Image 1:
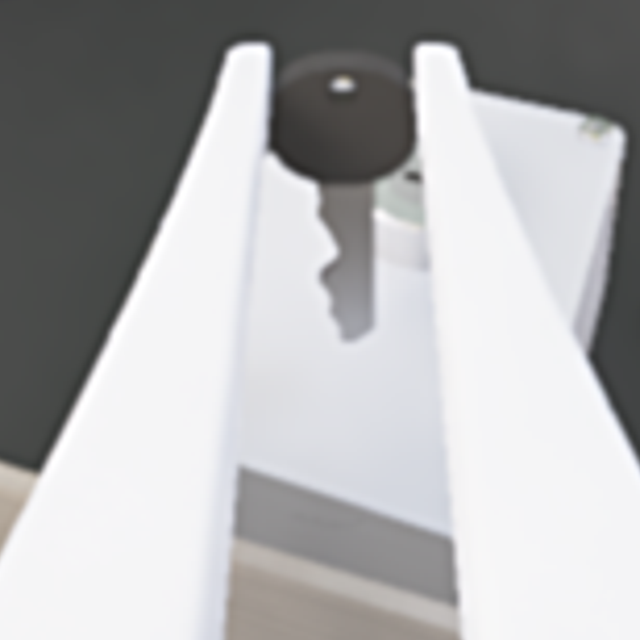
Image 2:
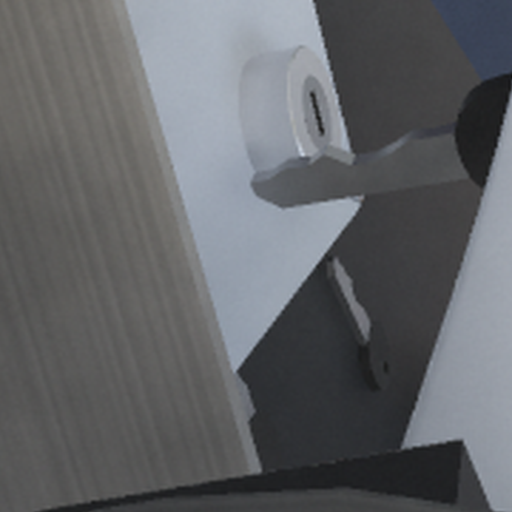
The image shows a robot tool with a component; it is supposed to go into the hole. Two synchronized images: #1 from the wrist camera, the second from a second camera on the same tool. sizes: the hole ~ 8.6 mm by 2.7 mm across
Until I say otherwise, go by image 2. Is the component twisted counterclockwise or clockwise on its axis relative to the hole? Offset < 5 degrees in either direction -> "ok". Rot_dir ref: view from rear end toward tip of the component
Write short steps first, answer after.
Across its tip, its midline runs from (252, 178) to (259, 191)
Matched to the hole, that would run from (253, 176) to (257, 192)
So it's rolled about 21° counterclockwise
Answer: counterclockwise
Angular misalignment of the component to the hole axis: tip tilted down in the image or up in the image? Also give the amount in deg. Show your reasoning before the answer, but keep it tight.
Tip at (255, 184)
30 mm back along its center line: (449, 151)
If it were straight, that would be at (453, 144)
The difference has a component of 5.5 px down in the image
At about 7.06 px/mm, that's 5.5 / 7.06 = 0.8 mm
Its rear end leans asin(0.8 / 30) = 2° that way, so its tip points up in the image
Answer: 2 degrees up
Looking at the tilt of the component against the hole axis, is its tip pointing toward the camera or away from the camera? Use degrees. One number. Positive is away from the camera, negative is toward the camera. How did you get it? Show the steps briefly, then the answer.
If it were straight, the component would be seen about 67° from end-on
It's seen about 63° from end-on
Its rear end leans 67 - 63 = 4° toward the camera, so its tip points away from the camera
Answer: 4
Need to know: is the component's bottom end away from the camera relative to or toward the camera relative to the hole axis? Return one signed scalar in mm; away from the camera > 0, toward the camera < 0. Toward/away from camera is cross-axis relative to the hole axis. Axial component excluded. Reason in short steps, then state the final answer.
Image 2: tip at (255, 184), hole at (317, 113)
Image 1: tip at (348, 335), hole at (427, 180)
Let g be the gap along the axis, d the offset away from image 2's camera, and s the offset downward in image 2
s ≈ 9.3 mm
In image 2 it looks -10.4 mm out along the axis: 0.94 g + 0.33 d - 0.01 s = -10.4
In image 1 it looks -10.7 mm across the axis (right is positive): 0.46 d + 0.89 s = -10.7
Solving: g = 3.5 mm, d = -41.3 mm
Answer: -41.3
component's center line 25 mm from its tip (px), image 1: (345, 213)
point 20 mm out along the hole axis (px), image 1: (432, 87)
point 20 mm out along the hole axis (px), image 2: (421, 91)
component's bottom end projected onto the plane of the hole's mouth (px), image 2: (234, 189)
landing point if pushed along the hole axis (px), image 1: (348, 351)
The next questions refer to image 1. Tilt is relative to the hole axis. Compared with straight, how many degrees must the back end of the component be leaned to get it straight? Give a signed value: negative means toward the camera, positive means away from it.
+5°
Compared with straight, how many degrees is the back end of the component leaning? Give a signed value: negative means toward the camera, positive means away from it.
-5°
